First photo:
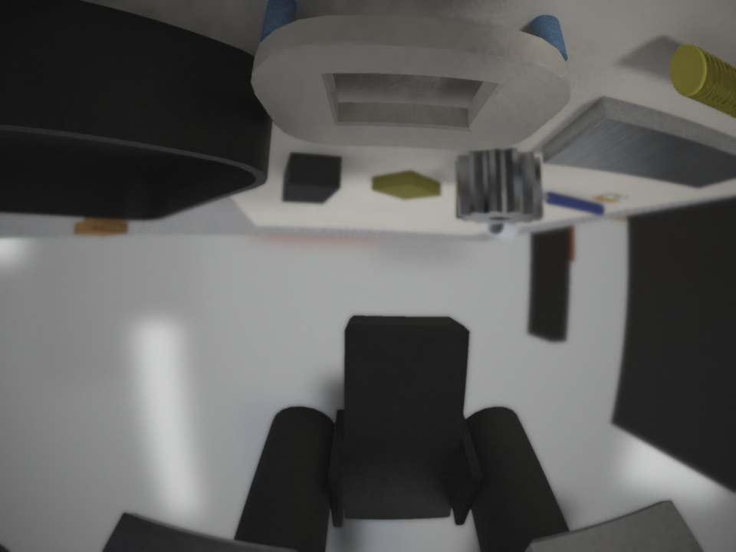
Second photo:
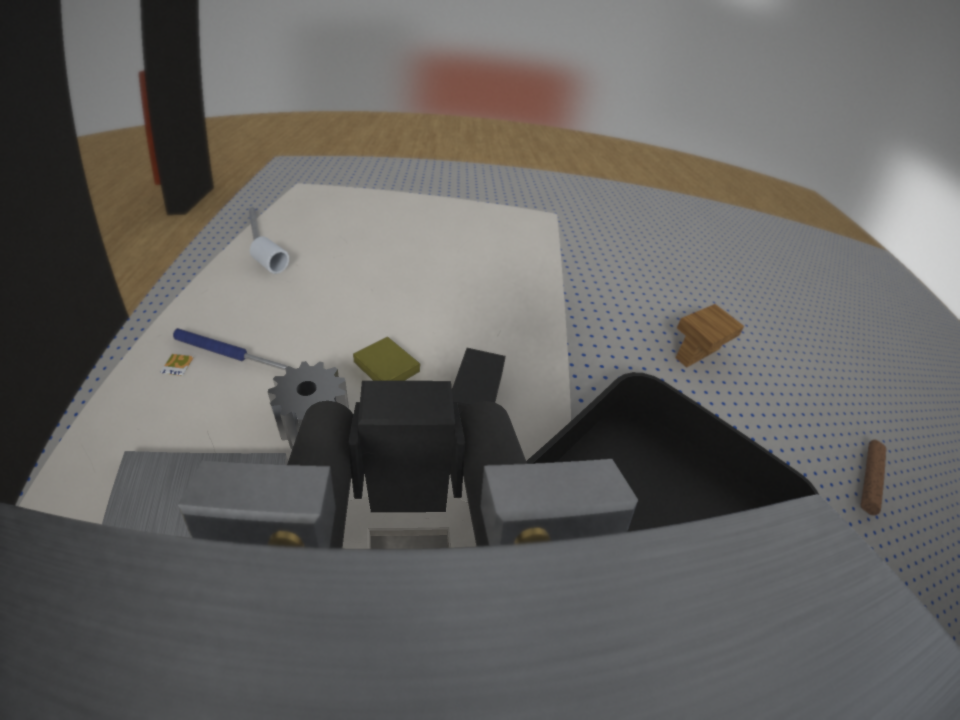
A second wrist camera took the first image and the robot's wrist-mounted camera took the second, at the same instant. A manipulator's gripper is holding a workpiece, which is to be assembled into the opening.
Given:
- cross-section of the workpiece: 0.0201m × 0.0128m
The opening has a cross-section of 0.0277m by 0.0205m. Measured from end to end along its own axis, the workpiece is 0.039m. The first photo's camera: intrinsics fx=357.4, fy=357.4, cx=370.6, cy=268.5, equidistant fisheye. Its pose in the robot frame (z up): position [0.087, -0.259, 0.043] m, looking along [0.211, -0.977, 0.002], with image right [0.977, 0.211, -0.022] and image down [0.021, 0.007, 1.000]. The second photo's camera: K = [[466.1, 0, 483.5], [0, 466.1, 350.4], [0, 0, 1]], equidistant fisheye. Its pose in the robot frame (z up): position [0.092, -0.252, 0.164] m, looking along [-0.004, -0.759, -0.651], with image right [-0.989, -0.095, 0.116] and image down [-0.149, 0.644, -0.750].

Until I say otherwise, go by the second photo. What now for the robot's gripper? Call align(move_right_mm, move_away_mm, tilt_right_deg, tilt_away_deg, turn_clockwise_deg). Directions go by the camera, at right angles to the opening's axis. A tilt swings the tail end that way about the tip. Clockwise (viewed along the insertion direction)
align(-0.1, -1.8, 0, 0, 0)

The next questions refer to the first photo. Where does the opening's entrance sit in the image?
[408, 104]

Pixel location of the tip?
[404, 320]

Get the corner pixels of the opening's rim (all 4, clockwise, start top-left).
[325, 75], [500, 85], [468, 130], [337, 124]

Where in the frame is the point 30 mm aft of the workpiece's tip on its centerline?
[397, 469]

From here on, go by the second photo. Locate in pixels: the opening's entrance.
[409, 555]

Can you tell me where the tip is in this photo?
[407, 493]

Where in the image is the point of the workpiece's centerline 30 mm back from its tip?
[406, 425]

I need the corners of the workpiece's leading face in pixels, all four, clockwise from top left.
[374, 477], [439, 476], [442, 510], [374, 511]

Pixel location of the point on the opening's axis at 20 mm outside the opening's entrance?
[408, 529]

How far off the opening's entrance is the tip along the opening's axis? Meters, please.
0.039 m

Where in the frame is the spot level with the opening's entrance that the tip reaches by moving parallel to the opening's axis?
[409, 550]

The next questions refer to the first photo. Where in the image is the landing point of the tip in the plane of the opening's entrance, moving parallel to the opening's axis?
[407, 108]
